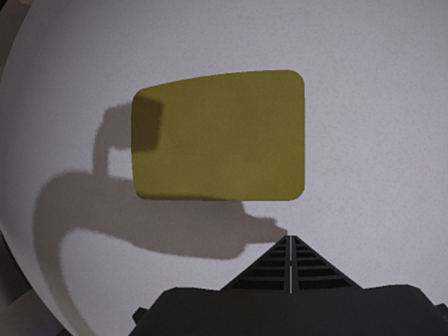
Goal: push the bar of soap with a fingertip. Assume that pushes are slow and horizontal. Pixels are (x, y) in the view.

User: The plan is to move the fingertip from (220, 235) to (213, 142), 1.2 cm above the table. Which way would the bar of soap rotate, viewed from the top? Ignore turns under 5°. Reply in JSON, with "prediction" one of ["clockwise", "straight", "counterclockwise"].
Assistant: {"prediction": "straight"}
